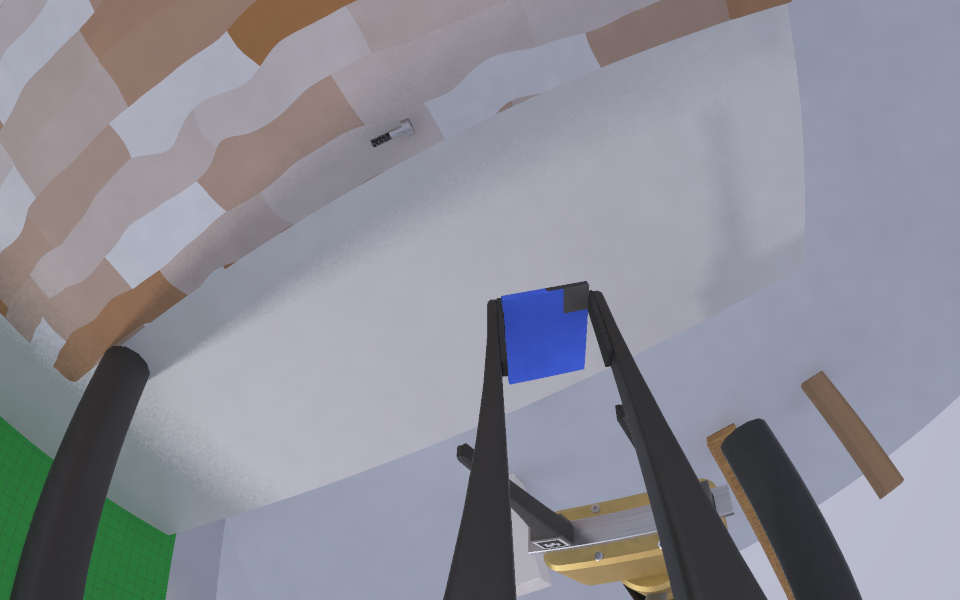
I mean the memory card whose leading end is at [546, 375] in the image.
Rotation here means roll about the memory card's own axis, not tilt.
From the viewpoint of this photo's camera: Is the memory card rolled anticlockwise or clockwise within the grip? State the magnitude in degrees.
Anticlockwise, 9.0 deg
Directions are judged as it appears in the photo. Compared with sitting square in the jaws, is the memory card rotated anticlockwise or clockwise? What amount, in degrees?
Anticlockwise, 9.0 deg
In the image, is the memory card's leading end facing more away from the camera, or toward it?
Away
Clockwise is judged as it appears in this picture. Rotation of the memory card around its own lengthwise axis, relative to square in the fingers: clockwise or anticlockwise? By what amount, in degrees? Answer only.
Anticlockwise, 9.0 deg
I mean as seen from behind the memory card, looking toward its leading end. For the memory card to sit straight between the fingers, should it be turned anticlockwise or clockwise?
Clockwise
